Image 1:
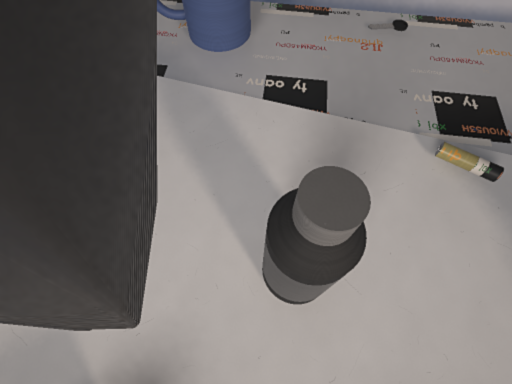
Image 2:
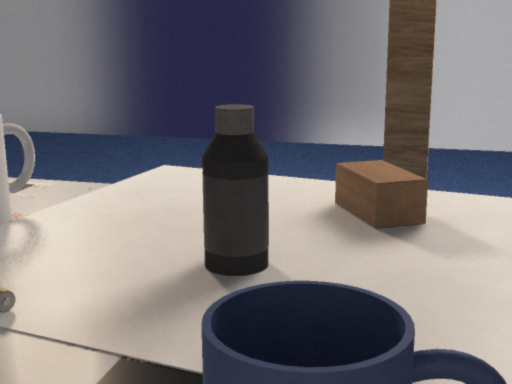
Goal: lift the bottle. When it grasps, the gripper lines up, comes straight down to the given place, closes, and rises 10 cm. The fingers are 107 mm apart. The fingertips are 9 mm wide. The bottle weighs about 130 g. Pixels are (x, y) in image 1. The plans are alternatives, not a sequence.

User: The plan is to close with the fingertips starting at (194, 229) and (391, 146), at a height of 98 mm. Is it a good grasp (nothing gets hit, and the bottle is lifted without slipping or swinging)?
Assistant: No.

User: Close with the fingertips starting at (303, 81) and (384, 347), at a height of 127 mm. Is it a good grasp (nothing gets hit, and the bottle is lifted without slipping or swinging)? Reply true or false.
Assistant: false

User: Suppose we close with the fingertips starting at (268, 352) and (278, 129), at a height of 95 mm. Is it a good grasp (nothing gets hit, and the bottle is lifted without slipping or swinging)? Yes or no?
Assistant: No

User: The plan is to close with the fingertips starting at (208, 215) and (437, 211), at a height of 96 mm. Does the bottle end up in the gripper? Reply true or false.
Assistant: true

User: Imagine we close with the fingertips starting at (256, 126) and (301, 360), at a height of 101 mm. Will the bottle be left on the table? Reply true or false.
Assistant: true

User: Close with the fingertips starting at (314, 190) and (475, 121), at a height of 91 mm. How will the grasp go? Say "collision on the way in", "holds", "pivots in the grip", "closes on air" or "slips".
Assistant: collision on the way in

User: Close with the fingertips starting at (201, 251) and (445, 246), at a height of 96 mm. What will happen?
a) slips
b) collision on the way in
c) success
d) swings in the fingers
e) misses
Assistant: a

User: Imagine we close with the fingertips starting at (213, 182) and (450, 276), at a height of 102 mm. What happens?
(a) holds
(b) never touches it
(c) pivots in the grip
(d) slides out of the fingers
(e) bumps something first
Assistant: a

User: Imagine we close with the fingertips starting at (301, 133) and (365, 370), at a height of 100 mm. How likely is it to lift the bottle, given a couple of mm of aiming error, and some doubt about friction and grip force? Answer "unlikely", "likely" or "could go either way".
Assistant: likely

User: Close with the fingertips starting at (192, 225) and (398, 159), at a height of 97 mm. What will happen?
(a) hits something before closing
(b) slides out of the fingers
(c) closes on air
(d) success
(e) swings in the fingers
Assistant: b
